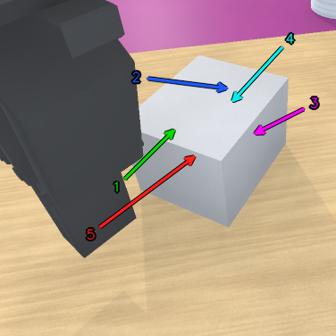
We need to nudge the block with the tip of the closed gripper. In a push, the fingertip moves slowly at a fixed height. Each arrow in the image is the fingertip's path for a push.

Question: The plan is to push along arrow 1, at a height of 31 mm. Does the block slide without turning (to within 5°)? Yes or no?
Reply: No
